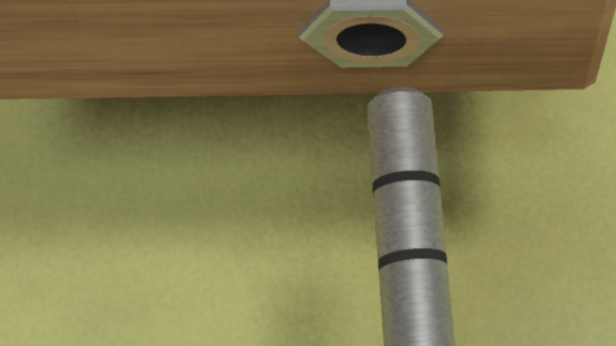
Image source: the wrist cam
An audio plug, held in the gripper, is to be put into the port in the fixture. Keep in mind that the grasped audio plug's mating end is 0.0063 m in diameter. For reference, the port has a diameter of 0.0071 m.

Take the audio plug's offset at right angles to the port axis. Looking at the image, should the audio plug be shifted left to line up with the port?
Yes
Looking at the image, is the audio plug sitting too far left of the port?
No
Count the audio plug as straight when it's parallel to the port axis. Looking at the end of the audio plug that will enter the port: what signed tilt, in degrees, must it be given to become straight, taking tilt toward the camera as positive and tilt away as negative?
-1.7°
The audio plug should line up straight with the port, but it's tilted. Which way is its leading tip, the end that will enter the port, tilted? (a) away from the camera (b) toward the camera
b
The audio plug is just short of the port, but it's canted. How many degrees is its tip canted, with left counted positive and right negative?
+4.2°
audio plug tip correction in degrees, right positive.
4.2
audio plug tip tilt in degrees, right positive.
-4.2
